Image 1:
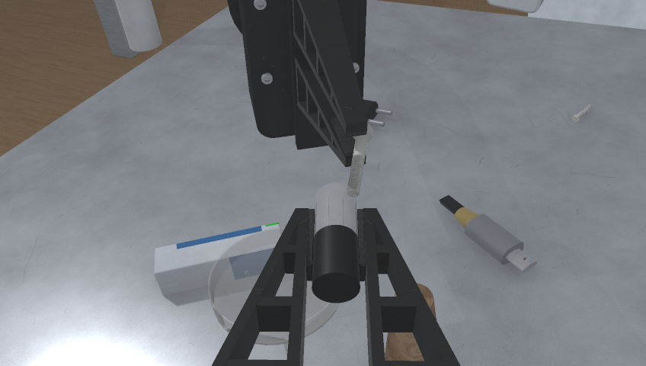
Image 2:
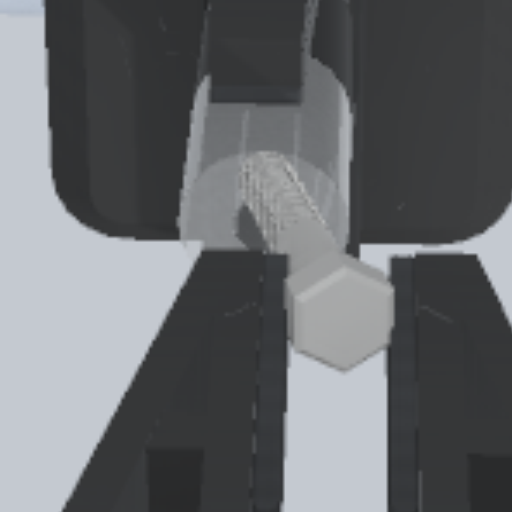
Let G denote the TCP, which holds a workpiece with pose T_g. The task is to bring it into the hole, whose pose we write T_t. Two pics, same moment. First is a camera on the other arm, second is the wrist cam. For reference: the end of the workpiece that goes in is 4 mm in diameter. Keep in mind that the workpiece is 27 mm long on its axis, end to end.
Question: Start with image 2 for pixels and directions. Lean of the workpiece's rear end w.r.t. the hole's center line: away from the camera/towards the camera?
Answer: towards
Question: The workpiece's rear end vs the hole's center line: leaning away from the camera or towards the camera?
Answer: towards
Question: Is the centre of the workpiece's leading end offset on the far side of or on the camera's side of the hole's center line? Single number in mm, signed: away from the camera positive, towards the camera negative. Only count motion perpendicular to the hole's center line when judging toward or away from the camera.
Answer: -5.1
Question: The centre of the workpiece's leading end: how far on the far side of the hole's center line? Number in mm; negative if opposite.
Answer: -5.1
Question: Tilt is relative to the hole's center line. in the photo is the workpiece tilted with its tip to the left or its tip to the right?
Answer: left
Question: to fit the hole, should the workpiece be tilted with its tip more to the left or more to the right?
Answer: right
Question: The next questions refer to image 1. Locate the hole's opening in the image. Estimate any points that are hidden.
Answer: [336, 198]
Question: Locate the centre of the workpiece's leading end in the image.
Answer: [352, 193]
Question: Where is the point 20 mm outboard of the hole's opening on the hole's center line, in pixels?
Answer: [336, 156]
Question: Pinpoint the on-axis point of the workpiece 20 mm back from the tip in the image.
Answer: [360, 143]
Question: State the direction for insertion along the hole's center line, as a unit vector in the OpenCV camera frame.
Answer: [-0.02, 0.66, -0.76]
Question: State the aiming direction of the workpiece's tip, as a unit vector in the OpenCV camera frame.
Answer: [-0.16, 0.80, -0.58]
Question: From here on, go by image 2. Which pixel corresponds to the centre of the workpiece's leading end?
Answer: [264, 176]
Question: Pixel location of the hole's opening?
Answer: [263, 225]
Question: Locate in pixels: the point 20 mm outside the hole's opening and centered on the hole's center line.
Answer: [253, 376]
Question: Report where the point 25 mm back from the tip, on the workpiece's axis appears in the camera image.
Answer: [340, 312]
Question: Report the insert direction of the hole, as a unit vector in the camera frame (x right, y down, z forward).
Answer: [0.02, -0.46, 0.89]
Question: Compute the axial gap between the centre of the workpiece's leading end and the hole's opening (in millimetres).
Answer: 1.8 mm
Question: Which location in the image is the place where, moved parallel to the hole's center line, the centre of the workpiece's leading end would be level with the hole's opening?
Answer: [265, 164]
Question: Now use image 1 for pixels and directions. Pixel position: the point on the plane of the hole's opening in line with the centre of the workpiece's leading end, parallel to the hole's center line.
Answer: [353, 197]
